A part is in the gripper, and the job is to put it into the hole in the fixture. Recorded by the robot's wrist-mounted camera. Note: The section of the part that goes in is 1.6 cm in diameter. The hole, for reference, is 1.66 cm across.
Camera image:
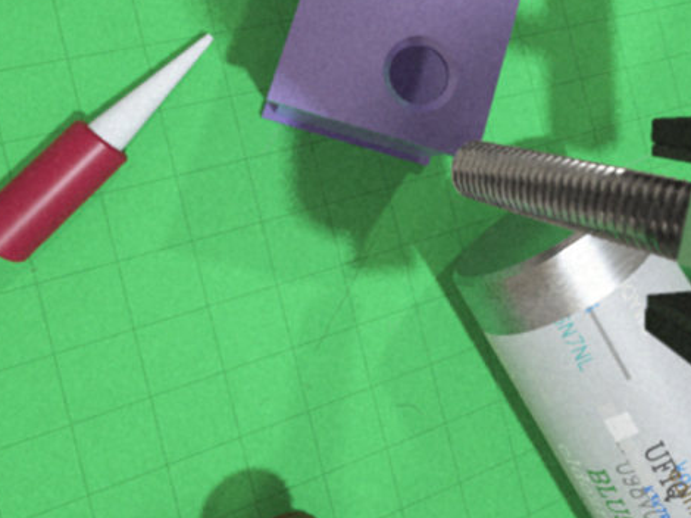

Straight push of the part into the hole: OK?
Not yet. Tilt the part's rear end 15° up in the image and 16° towards the camera, pivoting on its leading end. Shift the part 28.3 mm up in the image and 5.0 mm towards the camera. Then push it straight in.
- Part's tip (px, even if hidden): (473, 168)
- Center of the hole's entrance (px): (421, 73)
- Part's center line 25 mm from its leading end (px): (536, 184)
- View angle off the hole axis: 16°
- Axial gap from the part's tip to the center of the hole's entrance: 5.0 mm
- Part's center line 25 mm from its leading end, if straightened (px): (506, 167)
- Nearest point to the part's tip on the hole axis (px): (425, 70)
